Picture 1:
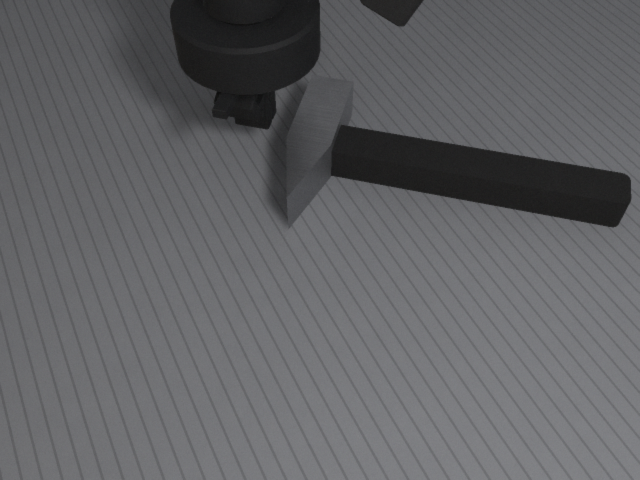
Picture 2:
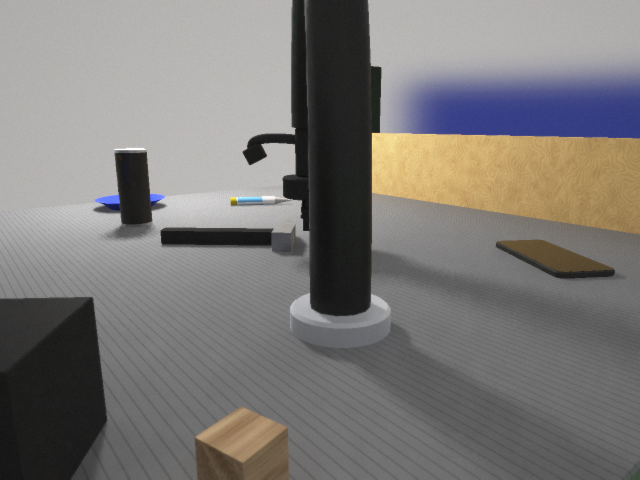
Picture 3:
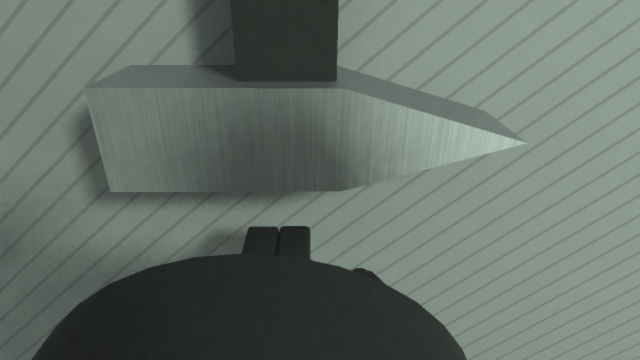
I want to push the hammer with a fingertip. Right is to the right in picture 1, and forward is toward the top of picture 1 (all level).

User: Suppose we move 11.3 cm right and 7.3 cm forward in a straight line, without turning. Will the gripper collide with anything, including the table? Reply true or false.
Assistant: true
